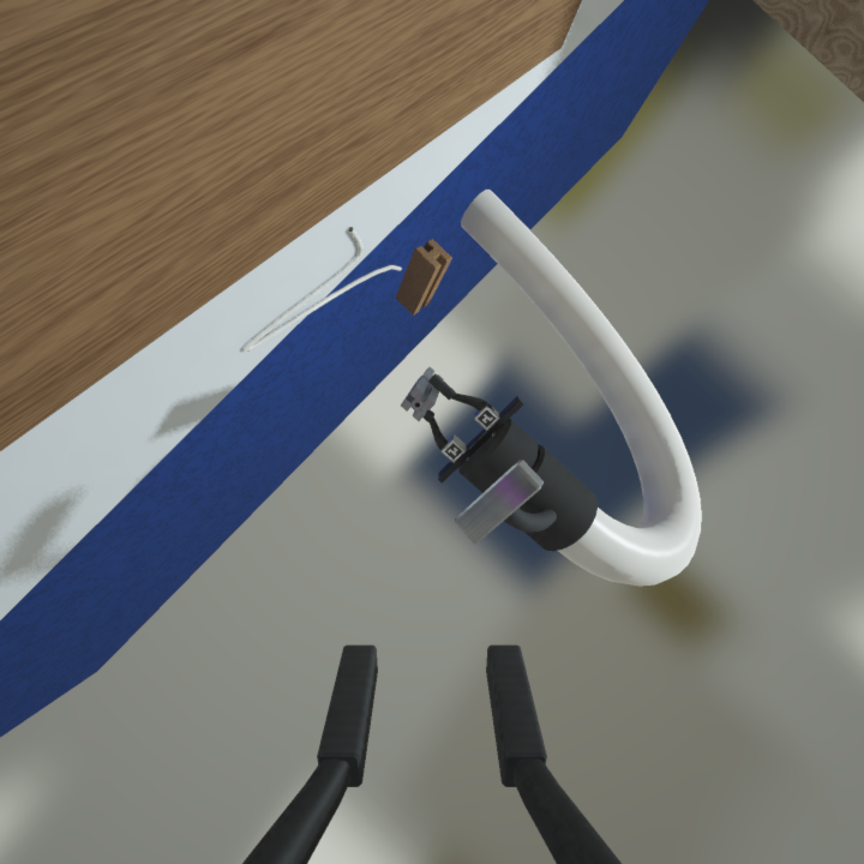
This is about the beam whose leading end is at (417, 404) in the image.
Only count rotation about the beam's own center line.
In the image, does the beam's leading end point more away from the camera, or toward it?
toward
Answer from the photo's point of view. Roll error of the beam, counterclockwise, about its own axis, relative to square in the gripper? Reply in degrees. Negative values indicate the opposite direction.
0.5
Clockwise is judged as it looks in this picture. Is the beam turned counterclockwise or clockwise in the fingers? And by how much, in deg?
counterclockwise, 0.5 degrees
